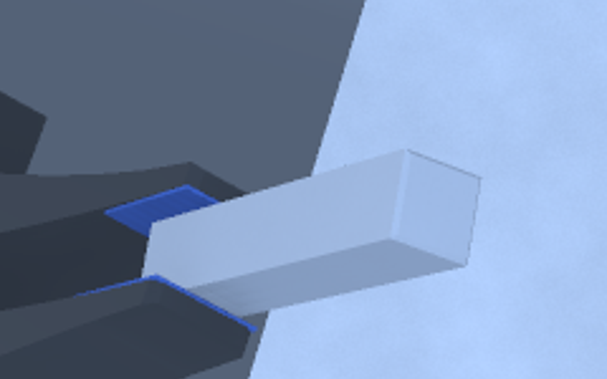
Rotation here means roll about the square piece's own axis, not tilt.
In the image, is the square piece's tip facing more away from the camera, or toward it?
toward

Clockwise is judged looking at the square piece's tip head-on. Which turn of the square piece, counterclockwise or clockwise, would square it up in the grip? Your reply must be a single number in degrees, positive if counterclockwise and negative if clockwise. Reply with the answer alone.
-9
